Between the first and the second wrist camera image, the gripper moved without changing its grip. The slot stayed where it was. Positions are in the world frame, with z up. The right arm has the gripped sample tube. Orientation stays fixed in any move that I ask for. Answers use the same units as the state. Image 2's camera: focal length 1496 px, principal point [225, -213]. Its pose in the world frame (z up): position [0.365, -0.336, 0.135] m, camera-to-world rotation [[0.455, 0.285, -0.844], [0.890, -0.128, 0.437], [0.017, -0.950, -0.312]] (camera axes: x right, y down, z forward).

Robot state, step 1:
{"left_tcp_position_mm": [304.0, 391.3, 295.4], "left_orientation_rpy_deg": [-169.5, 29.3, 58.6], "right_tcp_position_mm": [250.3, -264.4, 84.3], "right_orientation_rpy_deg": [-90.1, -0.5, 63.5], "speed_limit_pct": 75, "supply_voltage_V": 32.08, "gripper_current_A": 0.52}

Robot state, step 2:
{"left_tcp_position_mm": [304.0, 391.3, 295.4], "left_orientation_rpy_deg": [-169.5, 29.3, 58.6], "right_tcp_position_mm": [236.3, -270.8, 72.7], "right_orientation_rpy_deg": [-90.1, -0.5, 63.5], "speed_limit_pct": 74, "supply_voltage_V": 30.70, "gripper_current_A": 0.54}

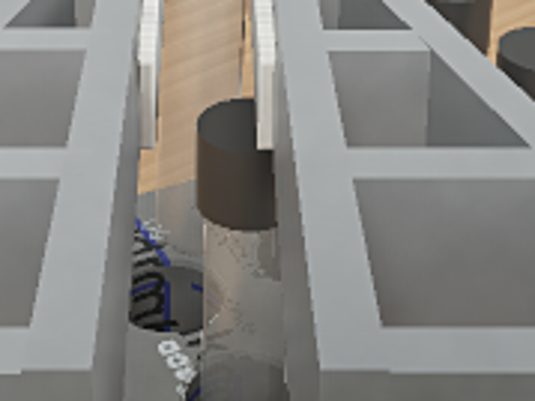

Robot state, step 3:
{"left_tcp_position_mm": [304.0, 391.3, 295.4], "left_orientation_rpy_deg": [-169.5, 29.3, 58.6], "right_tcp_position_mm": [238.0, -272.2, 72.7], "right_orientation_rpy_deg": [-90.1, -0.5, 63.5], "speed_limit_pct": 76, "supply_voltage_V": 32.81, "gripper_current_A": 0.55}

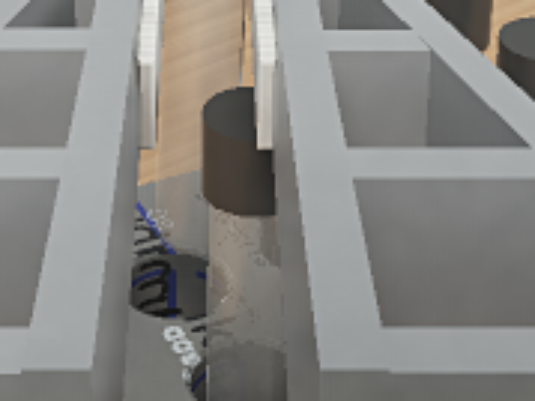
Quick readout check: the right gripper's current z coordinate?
72.7
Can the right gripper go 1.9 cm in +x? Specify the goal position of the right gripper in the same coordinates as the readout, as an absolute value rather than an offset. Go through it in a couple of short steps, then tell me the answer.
Now at [238.0, -272.2, 72.7]
Move by [19.0, 0.0, 0.0]
x: 238.0 + 19.0 = 257.0
y: -272.2 + 0.0 = -272.2
z: 72.7 + 0.0 = 72.7
Final answer: [257.0, -272.2, 72.7]
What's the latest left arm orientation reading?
[-169.5, 29.3, 58.6]
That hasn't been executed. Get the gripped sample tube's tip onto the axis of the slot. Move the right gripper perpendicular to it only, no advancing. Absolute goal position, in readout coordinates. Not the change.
[234.1, -272.4, 72.7]
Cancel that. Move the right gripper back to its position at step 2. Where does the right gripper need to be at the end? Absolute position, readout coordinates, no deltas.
[236.3, -270.8, 72.7]
